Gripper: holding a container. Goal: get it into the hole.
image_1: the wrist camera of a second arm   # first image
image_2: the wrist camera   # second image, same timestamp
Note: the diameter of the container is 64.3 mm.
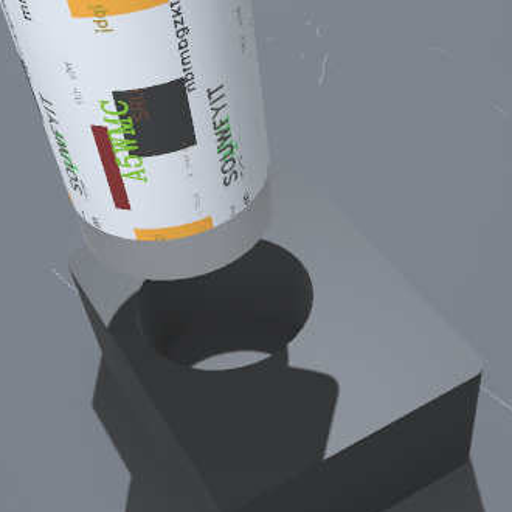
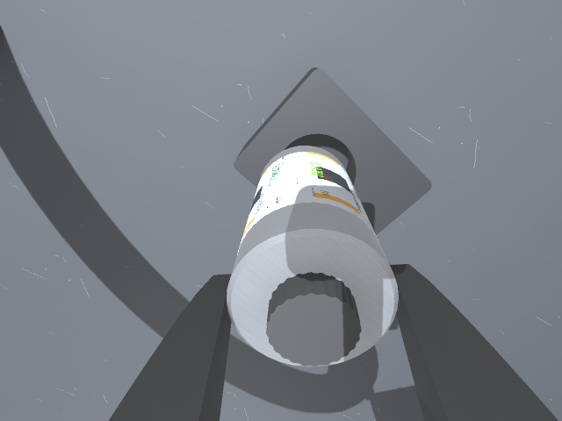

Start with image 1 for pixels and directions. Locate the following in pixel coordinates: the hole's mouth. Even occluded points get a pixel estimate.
[223, 298]

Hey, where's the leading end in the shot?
[179, 213]

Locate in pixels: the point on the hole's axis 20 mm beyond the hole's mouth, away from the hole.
[216, 260]

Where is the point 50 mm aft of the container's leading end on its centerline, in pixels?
[149, 85]

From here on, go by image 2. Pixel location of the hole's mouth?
[315, 174]

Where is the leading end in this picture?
[303, 189]

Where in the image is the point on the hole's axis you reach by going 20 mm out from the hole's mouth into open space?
[317, 182]

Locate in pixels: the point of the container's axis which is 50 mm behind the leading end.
[305, 219]

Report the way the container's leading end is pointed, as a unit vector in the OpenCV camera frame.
[0.03, -0.42, 0.91]

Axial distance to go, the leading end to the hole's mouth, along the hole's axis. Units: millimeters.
39.0 mm

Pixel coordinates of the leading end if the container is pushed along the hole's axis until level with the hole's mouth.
[302, 173]

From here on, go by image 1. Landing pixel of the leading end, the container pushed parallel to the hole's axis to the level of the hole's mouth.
[197, 292]

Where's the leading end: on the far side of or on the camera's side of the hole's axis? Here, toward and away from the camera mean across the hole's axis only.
Far side

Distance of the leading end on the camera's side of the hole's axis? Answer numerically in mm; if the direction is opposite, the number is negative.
-5.8

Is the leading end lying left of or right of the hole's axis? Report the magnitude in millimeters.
Left, 8.9 mm

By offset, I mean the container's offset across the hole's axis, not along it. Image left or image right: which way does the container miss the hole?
Image left

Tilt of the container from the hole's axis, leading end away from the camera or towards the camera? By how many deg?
0°

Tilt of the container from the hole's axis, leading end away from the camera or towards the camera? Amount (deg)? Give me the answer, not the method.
0°

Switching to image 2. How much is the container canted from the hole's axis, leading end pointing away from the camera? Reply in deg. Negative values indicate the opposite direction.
0

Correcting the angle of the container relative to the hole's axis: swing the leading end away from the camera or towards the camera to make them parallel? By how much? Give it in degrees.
0°
